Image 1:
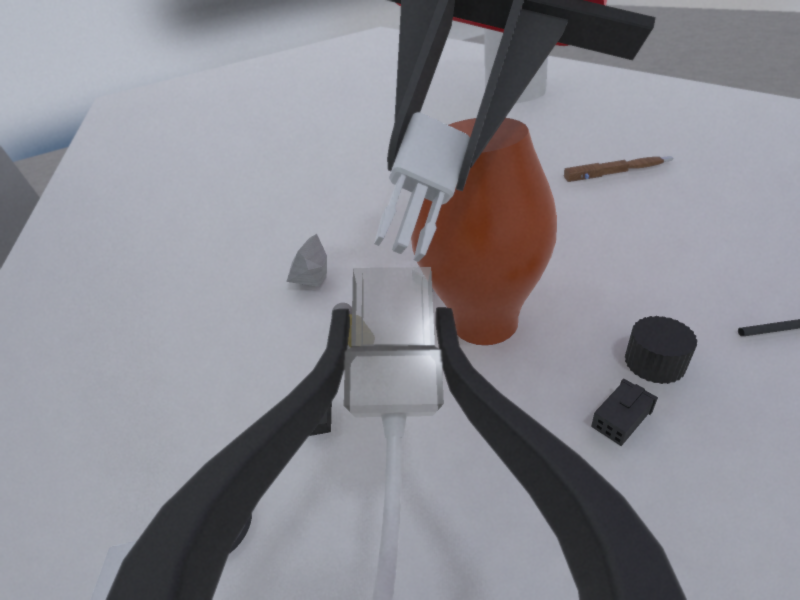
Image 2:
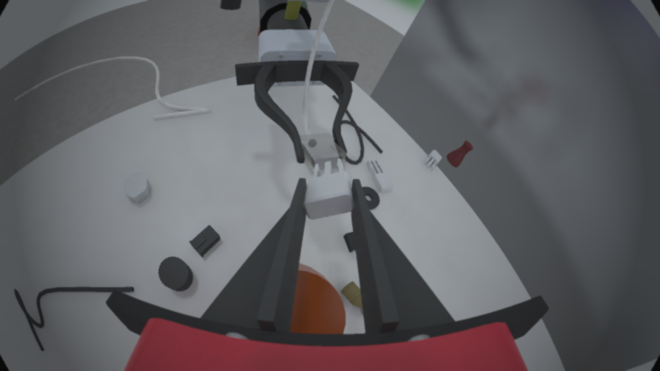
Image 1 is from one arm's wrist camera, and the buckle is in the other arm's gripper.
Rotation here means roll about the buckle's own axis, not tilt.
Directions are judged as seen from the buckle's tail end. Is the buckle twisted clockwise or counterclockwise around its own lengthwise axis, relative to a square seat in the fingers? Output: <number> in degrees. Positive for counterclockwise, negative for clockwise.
15.4
